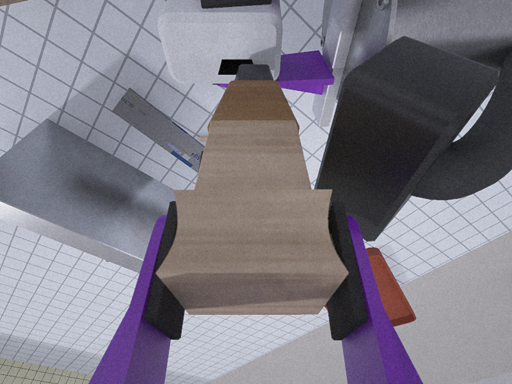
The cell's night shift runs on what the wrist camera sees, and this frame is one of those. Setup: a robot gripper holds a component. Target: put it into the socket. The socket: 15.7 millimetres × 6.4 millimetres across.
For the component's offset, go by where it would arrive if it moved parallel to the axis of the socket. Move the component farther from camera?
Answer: Yes

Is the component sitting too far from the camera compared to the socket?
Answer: No

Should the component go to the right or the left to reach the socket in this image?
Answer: The left
